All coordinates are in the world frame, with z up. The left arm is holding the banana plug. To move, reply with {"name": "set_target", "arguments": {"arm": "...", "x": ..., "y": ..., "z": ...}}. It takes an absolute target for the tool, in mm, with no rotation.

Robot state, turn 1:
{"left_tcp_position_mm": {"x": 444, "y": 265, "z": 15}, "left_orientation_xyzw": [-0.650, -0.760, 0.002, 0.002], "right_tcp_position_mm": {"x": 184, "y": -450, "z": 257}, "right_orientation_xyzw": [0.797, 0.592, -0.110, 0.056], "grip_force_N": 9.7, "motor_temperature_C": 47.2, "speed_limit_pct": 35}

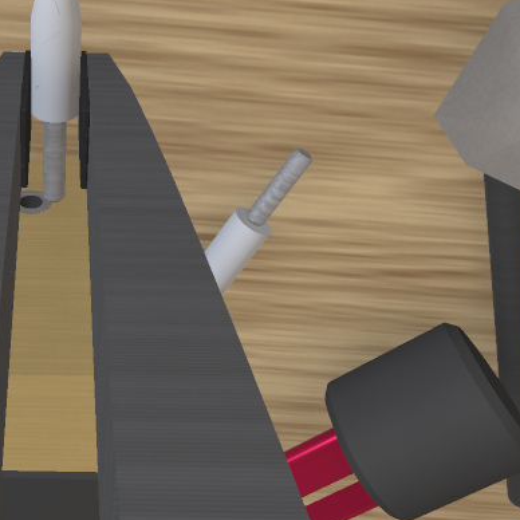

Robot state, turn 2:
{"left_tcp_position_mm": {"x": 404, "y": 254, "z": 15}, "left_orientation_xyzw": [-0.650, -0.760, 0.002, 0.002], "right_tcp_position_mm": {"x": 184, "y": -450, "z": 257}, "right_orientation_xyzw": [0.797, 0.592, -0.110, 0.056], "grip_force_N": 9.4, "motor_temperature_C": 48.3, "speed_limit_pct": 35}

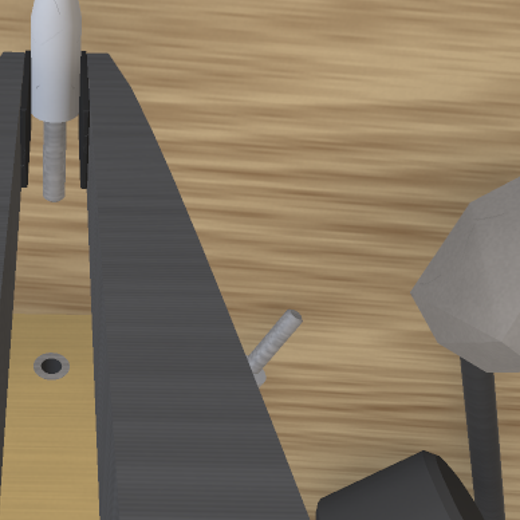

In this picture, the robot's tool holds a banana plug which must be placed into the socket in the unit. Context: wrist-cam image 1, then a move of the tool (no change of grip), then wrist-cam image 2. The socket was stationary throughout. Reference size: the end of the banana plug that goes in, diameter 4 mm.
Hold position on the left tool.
{"name": "set_target", "arguments": {"arm": "left", "x": 404, "y": 254, "z": 15}}
